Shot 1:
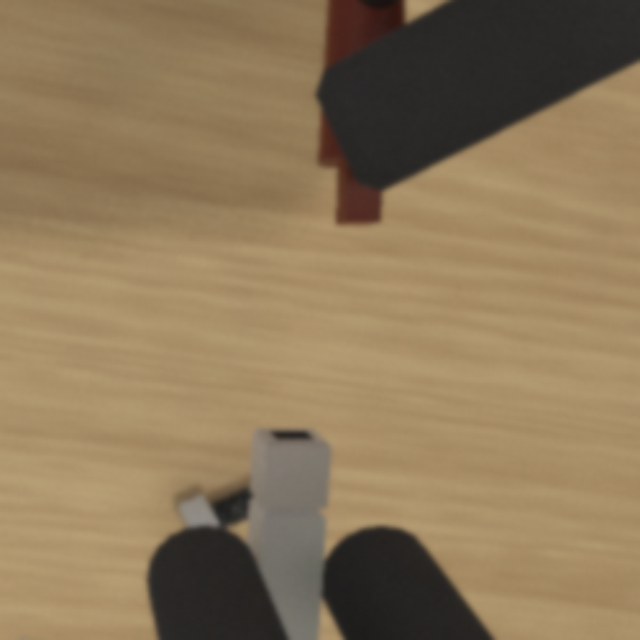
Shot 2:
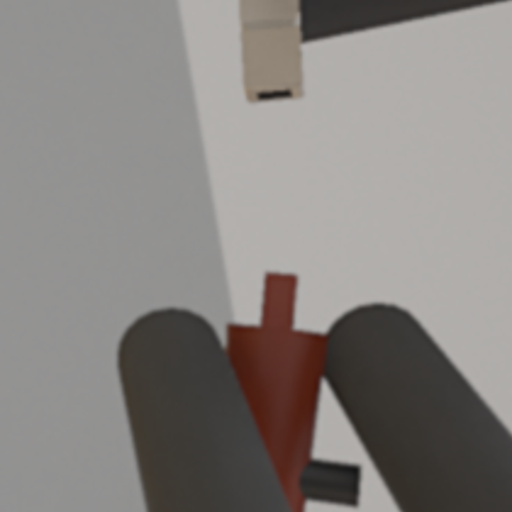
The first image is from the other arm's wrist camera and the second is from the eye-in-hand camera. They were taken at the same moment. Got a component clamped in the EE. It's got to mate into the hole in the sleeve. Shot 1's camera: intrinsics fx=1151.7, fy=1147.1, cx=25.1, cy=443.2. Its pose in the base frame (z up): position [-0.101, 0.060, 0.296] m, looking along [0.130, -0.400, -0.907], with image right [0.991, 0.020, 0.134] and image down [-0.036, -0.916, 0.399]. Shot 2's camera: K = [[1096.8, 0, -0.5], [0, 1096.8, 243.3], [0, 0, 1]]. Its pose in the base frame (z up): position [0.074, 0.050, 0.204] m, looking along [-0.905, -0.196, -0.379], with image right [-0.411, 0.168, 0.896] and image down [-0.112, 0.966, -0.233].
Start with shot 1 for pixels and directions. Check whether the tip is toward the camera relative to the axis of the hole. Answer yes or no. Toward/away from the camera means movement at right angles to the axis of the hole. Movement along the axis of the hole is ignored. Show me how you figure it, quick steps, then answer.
Shot 1: tip at (358, 223), hole at (291, 434)
Shot 2: tip at (281, 274), hole at (274, 95)
Let g be the gap along the axis, d the offset away from shot 1's camera, and s the offset to the right in shot 1
s ≈ 5.3 mm
In shot 1 it looks 21.9 mm out along the axis: 0.97 g + 0.24 d - 0.01 s = 21.9
In shot 2 it looks -0.4 mm across the axis (right is positive): -0.97 d + 0.22 s = -0.4
Solving: g = 22.2 mm, d = 1.6 mm
Answer: No
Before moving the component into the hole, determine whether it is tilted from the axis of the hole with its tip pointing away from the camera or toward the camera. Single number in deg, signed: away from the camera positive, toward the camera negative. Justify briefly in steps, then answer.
If it were straight, the component would be seen about 86° from end-on
It's seen about 95° from end-on
Its back end leans 95 - 86 = 9° away from the camera, so its tip points toward the camera
Answer: -9
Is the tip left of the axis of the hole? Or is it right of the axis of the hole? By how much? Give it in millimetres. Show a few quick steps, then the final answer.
Tip at (358, 223), hole at (291, 434)
Gap along the axis ≈ 22.2 mm
Pushed straight in, it lands at (343, 434)
Its miss has a component of 51.3 px right
Scale that way ≈ 9.69 px/mm
Offset = 51.3 / 9.69 = 5.3 mm
Answer: Right, 5.3 mm
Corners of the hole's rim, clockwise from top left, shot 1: (269, 430), (305, 430), (314, 439), (277, 439)
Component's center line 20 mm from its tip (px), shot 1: (365, 21)
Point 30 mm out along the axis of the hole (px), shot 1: (309, 144)
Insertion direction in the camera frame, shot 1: [0.00, 0.97, 0.25]
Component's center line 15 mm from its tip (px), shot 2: (269, 407)
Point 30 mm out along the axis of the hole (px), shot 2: (289, 345)
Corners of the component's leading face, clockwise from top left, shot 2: (264, 270), (298, 273), (298, 277), (266, 274)
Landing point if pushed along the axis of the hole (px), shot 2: (270, 83)
